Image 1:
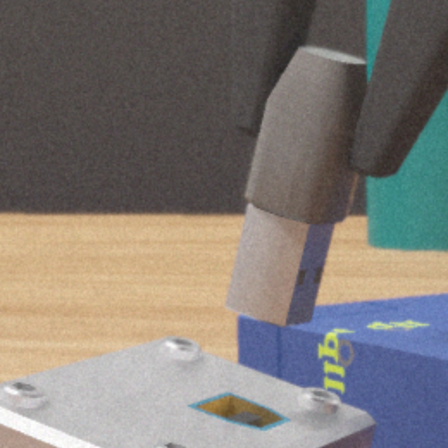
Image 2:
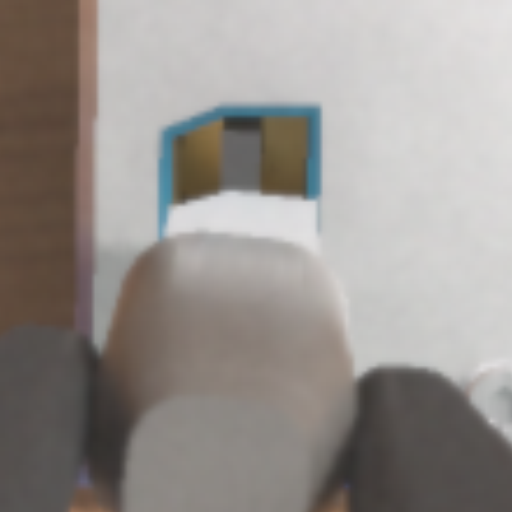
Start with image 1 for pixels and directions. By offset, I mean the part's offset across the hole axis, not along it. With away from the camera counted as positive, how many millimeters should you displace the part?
-1.3 mm
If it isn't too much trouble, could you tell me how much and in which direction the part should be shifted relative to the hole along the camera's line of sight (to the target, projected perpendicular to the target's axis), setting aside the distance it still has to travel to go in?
1.3 mm toward the camera
